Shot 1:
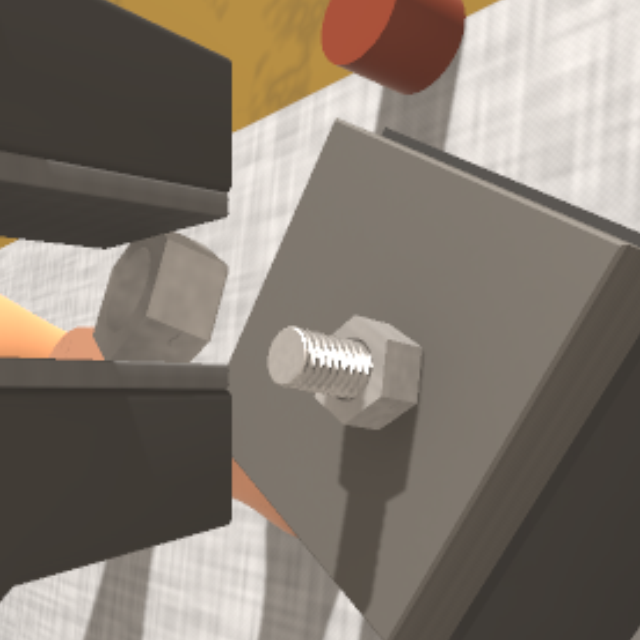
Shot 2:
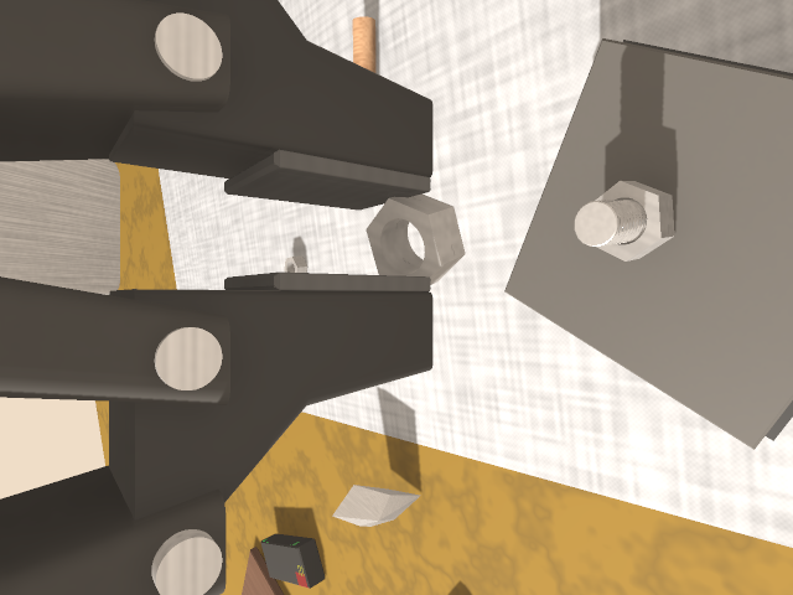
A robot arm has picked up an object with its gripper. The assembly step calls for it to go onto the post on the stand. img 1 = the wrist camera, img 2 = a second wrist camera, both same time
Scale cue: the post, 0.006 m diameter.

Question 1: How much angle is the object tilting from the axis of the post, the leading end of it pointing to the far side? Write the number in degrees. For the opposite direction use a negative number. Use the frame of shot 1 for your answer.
-7

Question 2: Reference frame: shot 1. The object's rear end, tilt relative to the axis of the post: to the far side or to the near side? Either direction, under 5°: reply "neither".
far side

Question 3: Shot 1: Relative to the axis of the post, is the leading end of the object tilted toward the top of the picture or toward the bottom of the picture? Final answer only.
down

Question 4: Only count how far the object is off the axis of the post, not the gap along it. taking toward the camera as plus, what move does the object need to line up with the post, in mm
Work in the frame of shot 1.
-11.5 mm

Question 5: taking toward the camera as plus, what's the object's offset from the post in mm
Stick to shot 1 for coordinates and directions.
+11.5 mm
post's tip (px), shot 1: [285, 356]
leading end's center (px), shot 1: [189, 315]
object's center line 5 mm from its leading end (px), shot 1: [128, 290]
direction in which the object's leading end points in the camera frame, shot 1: [0.86, 0.31, 0.40]
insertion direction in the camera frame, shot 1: [0.85, 0.14, 0.51]
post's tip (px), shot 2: [594, 223]
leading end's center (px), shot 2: [428, 236]
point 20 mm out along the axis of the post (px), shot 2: [499, 232]
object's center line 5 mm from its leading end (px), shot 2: [402, 246]
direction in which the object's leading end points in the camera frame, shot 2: [0.64, -0.31, 0.70]
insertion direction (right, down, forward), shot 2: [0.74, -0.14, 0.66]
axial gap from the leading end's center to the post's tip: 18.3 mm
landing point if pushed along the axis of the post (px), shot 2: [516, 228]
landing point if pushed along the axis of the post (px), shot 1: [372, 356]
